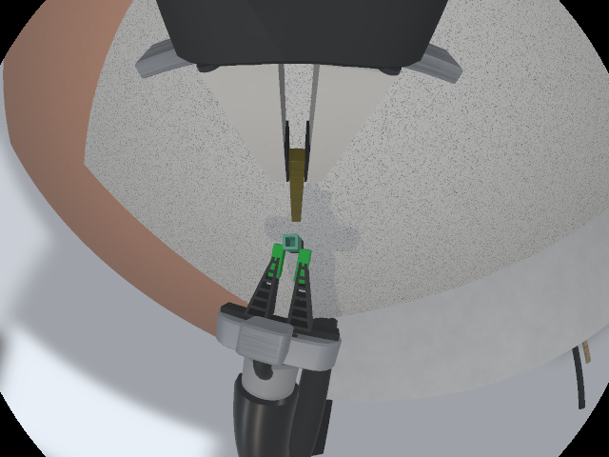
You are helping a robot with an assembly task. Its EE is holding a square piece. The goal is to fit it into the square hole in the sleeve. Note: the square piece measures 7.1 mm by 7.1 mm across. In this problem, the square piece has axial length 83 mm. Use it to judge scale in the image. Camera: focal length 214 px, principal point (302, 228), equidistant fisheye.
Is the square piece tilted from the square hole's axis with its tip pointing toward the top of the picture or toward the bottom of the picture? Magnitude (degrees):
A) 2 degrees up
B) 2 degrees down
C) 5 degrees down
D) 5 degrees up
C
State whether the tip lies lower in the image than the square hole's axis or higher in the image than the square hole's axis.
higher
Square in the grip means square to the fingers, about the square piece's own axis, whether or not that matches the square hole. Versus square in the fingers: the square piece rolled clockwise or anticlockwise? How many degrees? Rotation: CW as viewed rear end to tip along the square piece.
0 degrees
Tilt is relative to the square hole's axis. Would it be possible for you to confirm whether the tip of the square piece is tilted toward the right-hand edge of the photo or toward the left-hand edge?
It is tilted toward the left-hand edge.
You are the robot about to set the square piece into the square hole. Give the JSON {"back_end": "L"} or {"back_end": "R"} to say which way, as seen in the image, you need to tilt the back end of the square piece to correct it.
{"back_end": "L"}
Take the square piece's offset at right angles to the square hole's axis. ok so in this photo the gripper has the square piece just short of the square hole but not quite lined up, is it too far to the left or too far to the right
too far to the right
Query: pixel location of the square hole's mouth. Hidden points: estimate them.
(290, 241)
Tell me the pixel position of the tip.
(296, 217)
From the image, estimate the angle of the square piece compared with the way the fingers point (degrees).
0
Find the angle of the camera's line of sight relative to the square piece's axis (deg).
19
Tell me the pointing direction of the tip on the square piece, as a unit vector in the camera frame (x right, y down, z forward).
[-0.03, 0.28, 0.96]
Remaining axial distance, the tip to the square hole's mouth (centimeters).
Can't tell exactly when looking along the axis: roughly 0.00 to 0.80 cm. A look from the side would settle it.
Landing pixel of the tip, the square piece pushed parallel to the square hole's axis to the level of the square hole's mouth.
(297, 219)
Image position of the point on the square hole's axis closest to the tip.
(289, 240)
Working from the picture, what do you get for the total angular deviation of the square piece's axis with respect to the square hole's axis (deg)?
10
